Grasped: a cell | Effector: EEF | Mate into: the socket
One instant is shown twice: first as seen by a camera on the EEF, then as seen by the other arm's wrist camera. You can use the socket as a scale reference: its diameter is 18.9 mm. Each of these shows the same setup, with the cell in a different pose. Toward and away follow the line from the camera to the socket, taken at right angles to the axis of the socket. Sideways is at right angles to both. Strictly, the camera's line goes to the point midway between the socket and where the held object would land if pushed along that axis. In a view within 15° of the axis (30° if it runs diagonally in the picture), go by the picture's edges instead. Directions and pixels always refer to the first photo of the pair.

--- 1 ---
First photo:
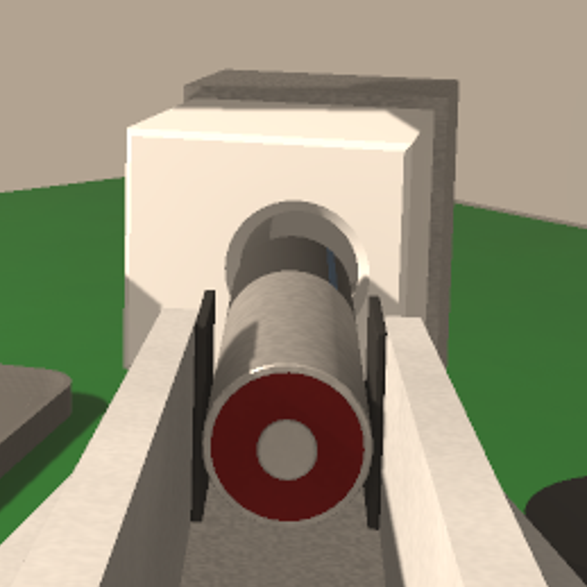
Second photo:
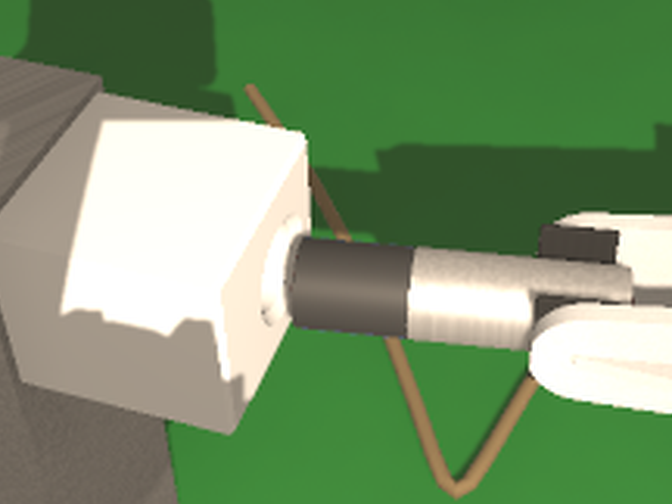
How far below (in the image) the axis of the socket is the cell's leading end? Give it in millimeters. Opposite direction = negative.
+2.5
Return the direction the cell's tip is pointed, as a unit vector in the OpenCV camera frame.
[0.04, -0.11, 0.99]

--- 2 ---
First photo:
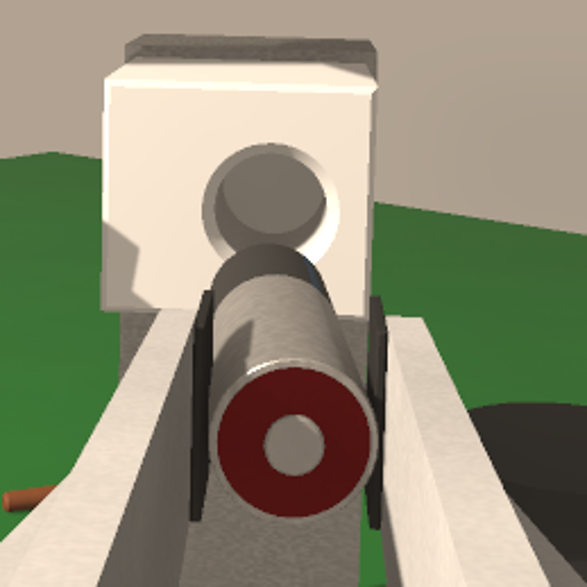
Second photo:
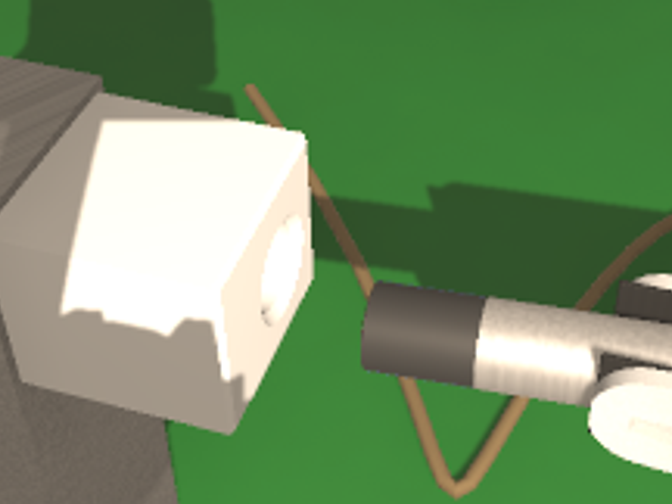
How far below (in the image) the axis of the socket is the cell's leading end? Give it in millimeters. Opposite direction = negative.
+10.6
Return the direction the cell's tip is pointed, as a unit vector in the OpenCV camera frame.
[-0.02, -0.08, 1.00]

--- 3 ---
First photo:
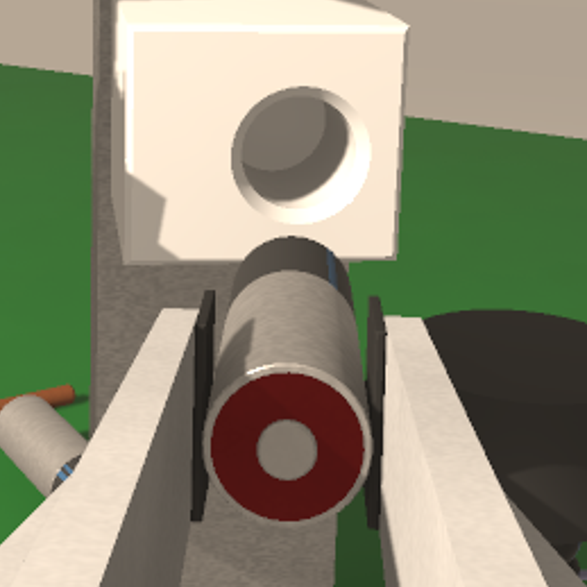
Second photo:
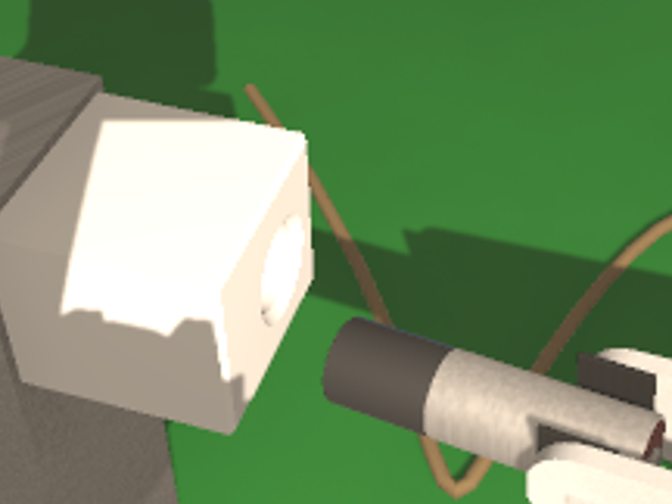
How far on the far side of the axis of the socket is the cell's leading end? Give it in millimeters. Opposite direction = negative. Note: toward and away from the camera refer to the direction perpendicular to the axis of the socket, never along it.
+13.8
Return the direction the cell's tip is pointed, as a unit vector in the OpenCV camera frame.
[0.04, -0.11, 0.99]

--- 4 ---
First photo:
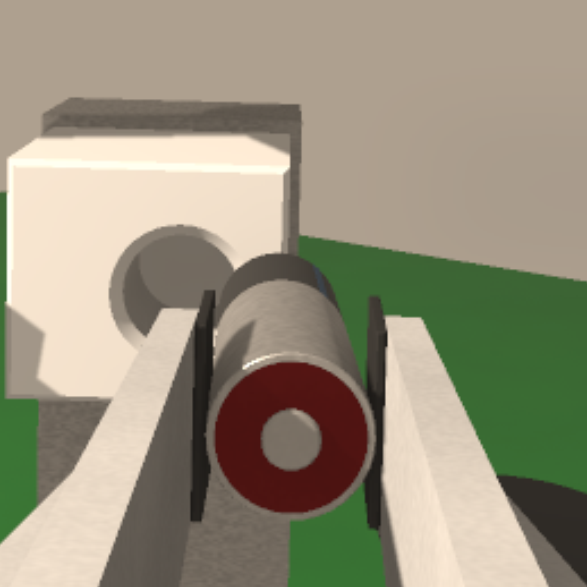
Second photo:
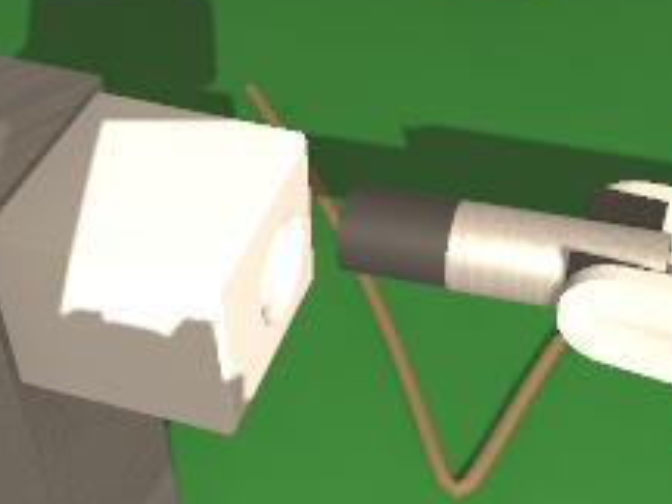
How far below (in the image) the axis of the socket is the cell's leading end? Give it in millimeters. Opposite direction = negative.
+0.4
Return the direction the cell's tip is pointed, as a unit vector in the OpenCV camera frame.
[0.00, -0.05, 1.00]
